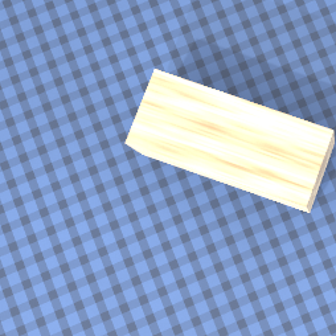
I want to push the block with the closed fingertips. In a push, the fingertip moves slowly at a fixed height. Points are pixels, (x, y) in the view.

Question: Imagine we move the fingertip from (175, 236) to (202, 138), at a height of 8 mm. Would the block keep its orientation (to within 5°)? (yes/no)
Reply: no
